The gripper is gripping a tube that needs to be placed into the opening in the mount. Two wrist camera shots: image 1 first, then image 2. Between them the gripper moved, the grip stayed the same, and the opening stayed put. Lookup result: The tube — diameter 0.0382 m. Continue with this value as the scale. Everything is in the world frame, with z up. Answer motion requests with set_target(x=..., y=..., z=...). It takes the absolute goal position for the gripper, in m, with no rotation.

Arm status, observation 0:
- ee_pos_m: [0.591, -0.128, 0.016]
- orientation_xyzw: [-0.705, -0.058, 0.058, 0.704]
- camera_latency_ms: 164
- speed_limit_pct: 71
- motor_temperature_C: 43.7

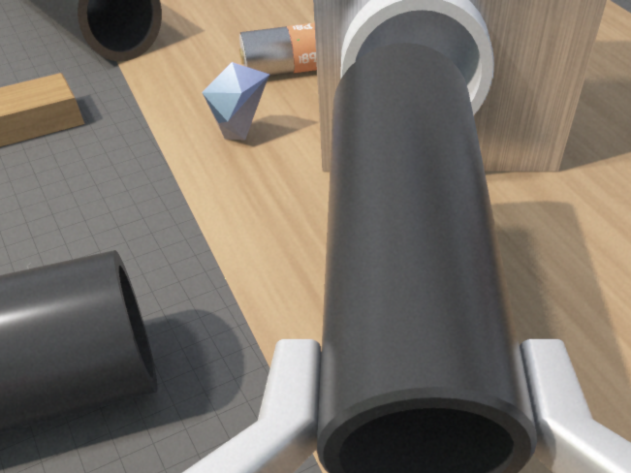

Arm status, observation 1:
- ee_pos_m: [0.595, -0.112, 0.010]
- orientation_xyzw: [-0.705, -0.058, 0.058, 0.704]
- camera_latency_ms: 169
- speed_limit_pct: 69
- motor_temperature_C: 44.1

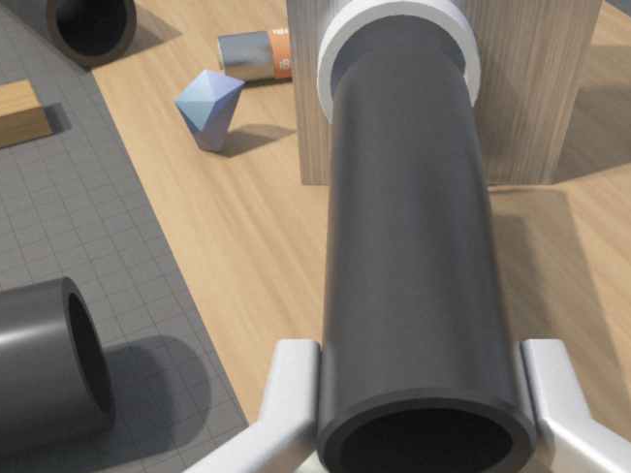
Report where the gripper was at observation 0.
[0.591, -0.128, 0.016]
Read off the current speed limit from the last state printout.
69%
